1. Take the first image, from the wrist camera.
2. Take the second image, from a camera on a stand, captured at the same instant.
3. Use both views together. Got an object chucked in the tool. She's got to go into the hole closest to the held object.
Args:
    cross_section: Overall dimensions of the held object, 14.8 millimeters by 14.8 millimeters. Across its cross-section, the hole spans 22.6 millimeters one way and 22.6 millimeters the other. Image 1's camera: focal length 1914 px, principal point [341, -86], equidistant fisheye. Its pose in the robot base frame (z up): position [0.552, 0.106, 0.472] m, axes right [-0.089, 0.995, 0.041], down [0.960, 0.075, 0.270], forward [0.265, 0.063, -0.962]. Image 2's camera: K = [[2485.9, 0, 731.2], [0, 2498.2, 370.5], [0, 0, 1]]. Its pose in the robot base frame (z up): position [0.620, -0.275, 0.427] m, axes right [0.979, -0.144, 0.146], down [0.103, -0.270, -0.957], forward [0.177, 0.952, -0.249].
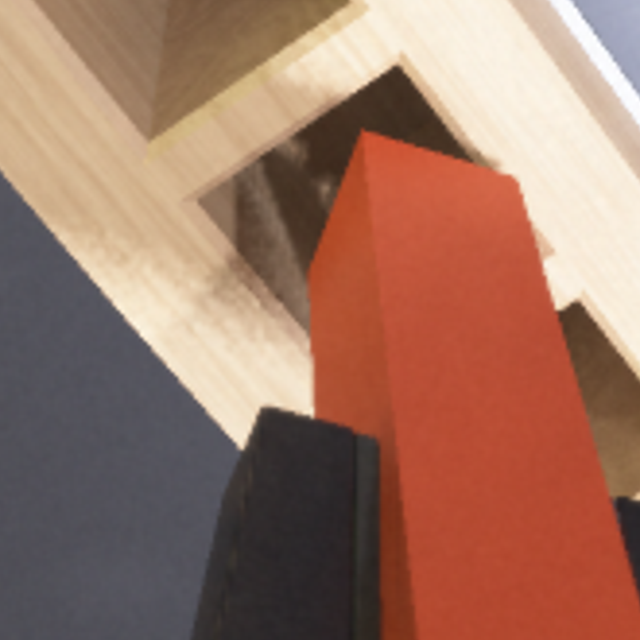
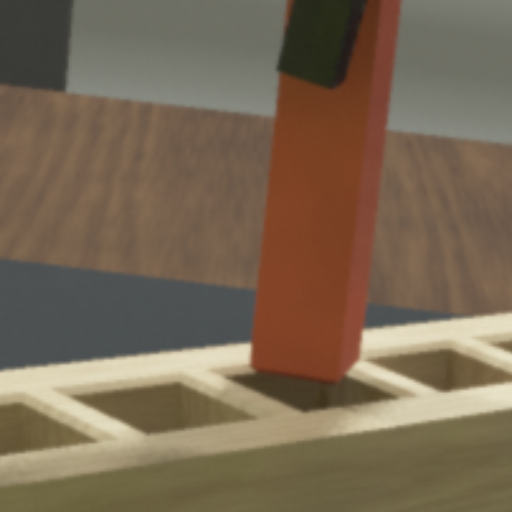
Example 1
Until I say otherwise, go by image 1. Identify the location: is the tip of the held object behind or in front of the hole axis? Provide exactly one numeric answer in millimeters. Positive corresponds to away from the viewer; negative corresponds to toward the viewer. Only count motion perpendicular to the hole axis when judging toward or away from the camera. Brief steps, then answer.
Image 1: tip at [411, 221], hole at [368, 229]
Image 2: tip at [304, 368], hole at [313, 382]
Let g be the gap along the axis, d the offset away from image 1's camera, and s the offset to the right in image 1
s ≈ 4.0 mm
In image 1 it looks -0.2 mm out along the axis: 0.43 g + 0.9 d - 0.02 s = -0.2
In image 2 it looks 2.2 mm out along the axis: 0.96 g + 0.07 d + 0.27 s = 2.2
Solving: g = 1.2 mm, d = -0.7 mm
=> -0.7
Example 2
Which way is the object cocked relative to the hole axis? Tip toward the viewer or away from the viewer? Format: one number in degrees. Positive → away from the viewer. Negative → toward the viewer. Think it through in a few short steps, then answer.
If it were straight, the object would be seen about 25° from end-on
It's seen about 25° from end-on
Its rear end leans 25 - 25 = 0°
=> 0
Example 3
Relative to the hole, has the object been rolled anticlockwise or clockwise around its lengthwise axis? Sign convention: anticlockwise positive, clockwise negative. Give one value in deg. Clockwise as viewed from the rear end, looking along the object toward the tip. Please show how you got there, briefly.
Across its tip, its midline runs from [344, 201] to [478, 240]
Matched to the hole, that would run from [370, 168] to [451, 272]
So it's rolled about 35° anticlockwise
=> 35
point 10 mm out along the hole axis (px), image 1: [374, 277]
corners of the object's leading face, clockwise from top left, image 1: [367, 138], [503, 179], [453, 300], [321, 262]
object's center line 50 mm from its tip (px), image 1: [459, 531]
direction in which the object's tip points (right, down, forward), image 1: [-0.03, -0.27, 0.96]
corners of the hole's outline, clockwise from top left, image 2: [215, 370], [322, 357], [411, 394], [304, 409]
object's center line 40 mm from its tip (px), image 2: [331, 129]
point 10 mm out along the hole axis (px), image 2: [320, 323]
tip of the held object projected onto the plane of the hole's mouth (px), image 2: [303, 375]
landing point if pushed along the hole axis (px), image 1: [410, 215]
